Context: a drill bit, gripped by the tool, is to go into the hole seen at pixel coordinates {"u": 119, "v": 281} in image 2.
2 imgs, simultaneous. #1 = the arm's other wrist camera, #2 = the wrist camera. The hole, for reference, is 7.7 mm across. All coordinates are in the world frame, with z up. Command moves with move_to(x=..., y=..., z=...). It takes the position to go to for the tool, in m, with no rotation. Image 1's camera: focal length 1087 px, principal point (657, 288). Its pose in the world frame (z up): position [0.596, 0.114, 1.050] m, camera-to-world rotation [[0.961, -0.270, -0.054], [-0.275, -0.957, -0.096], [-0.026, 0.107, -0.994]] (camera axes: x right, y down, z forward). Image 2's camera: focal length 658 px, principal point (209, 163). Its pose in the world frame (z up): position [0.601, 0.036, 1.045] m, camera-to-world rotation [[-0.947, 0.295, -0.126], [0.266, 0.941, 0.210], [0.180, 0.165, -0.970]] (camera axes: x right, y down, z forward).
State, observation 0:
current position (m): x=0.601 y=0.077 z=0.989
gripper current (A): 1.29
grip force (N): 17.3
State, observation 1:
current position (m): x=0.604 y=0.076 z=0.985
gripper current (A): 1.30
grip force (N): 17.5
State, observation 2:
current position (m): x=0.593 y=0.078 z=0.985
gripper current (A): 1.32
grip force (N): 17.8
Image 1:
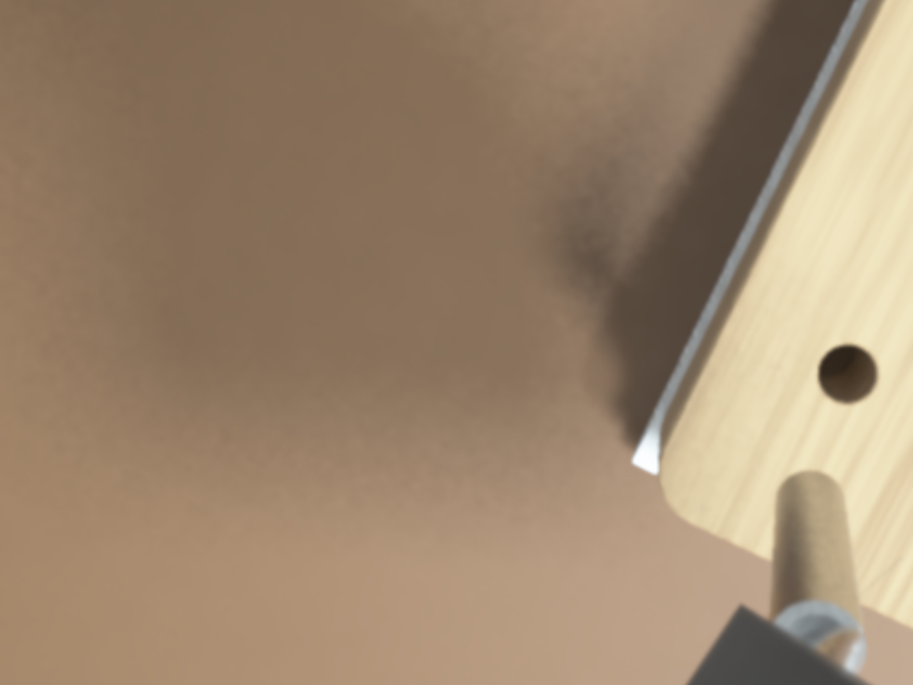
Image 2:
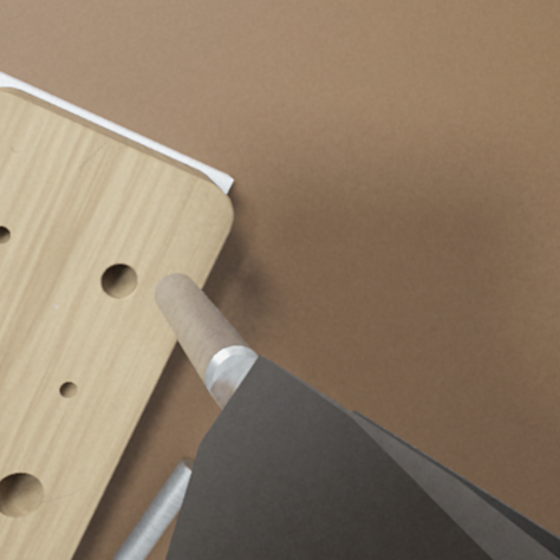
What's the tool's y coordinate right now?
0.078
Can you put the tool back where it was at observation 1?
move_to(x=0.604, y=0.076, z=0.985)
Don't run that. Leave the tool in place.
move_to(x=0.593, y=0.078, z=0.985)
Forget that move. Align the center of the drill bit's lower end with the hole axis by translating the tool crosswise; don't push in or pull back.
move_to(x=0.603, y=0.083, z=0.985)
